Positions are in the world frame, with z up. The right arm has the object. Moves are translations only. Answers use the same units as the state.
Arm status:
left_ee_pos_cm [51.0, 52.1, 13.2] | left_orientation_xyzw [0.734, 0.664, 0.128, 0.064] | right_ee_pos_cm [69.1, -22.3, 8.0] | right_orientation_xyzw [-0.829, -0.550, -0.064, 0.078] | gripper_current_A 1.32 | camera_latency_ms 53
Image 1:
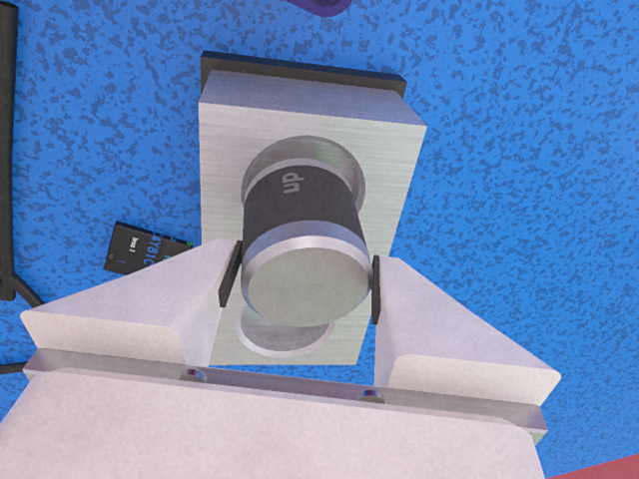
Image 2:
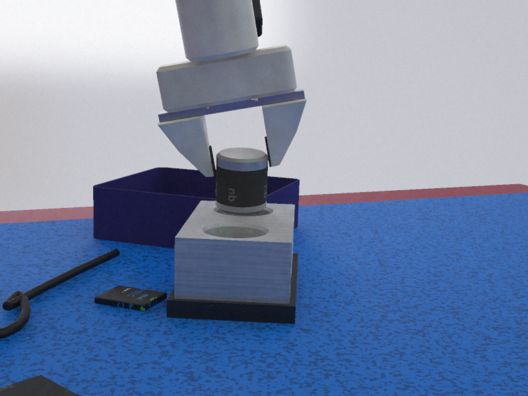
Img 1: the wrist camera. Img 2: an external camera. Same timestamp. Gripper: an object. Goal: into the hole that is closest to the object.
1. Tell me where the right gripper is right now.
[69.1, -22.3, 8.0]
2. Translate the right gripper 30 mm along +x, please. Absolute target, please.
[72.1, -22.3, 8.0]
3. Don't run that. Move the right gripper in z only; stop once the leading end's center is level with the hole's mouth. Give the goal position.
[69.1, -22.3, 7.8]
